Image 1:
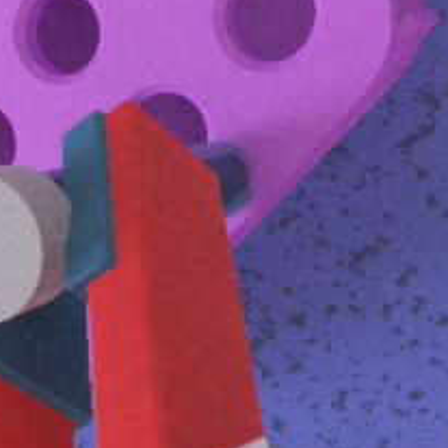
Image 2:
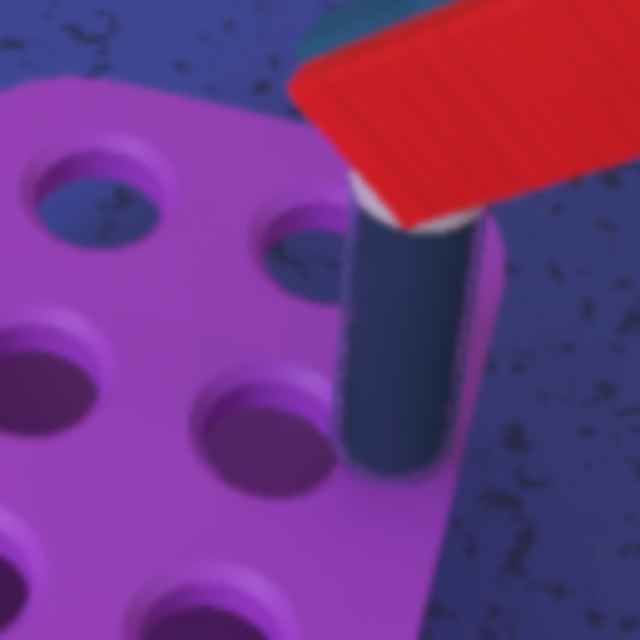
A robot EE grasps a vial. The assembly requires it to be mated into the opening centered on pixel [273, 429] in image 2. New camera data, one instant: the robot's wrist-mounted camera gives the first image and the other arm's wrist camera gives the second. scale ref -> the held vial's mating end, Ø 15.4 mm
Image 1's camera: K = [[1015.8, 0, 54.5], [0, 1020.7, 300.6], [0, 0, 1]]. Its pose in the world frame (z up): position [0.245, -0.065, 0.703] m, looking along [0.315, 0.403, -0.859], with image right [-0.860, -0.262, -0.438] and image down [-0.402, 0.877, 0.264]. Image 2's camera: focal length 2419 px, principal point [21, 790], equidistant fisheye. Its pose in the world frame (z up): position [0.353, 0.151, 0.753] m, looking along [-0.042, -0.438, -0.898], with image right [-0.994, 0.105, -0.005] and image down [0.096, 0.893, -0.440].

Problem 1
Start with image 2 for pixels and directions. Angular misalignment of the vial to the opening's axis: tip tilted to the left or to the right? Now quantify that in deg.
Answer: 3.2° right

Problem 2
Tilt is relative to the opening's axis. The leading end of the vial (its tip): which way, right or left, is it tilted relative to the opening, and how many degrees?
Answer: Right, 3.2°

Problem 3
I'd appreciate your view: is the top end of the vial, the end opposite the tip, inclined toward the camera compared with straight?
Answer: No

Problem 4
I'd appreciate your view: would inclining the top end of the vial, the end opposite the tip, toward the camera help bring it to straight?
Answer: Yes

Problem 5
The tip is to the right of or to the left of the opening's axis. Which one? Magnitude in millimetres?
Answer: 14.6 mm right

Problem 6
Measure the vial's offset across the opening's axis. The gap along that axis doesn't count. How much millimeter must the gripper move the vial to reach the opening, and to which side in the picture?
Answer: 14.6 mm to the left
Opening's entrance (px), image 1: [163, 136]
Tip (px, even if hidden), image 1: [219, 179]
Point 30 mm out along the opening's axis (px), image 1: [105, 157]
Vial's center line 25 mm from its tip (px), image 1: [176, 191]
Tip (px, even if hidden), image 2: [390, 442]
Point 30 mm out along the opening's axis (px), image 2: [294, 281]
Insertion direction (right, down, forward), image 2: [0.01, 0.44, 0.90]
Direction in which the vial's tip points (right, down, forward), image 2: [0.05, 0.49, 0.87]
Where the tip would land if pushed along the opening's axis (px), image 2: [389, 445]
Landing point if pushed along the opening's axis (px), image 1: [220, 179]

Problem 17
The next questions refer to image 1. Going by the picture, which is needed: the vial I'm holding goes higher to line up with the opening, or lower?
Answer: higher

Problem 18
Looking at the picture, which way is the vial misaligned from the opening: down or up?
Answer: Down
